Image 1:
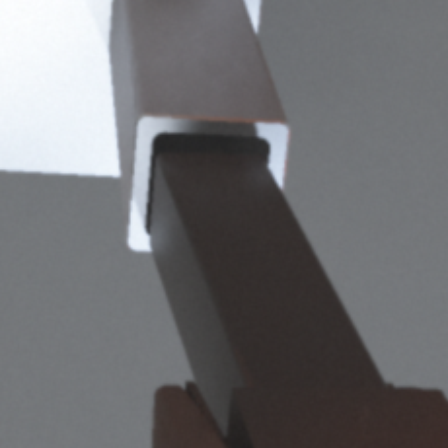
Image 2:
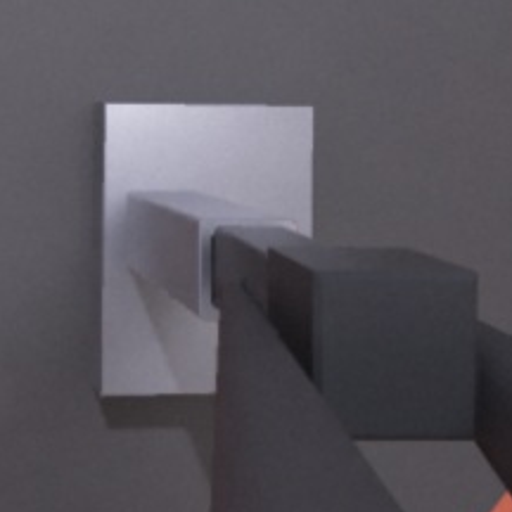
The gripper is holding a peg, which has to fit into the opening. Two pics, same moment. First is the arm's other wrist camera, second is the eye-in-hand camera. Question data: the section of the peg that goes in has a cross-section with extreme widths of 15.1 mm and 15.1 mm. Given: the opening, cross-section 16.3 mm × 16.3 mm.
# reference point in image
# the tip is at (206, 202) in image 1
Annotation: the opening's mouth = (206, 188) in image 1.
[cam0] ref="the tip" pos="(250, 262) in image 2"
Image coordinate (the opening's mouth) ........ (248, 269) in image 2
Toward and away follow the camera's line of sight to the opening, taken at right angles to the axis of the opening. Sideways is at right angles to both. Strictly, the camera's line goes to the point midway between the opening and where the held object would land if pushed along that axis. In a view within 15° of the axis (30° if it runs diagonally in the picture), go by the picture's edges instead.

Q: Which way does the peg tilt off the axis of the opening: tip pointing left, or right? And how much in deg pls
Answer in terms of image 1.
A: left, 6°
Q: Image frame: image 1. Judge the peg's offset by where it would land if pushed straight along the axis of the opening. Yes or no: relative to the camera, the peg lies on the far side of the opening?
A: Yes
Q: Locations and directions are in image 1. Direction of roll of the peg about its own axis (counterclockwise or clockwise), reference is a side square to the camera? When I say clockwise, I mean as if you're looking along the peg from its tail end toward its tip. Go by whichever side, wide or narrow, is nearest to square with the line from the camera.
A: clockwise
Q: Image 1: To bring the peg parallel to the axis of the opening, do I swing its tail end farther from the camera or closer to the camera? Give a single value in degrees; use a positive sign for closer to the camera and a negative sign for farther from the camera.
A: 2
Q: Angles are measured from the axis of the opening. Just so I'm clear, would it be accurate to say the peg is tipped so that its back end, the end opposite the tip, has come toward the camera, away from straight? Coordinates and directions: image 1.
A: No
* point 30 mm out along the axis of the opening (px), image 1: (228, 292)
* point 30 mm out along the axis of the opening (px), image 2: (299, 294)
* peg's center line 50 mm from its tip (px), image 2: (313, 302)
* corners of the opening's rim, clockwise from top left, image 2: (211, 230), (286, 230), (286, 308), (210, 309)
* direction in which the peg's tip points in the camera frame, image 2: [-0.03, 0.06, 1.00]
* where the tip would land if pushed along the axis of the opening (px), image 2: (249, 261)
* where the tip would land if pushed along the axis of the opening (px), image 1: (205, 199)
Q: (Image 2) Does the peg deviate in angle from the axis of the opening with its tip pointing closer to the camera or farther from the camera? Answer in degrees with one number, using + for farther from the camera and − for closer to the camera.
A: 5
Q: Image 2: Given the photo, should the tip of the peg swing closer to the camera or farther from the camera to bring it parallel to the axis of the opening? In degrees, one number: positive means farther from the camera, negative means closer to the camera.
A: -5
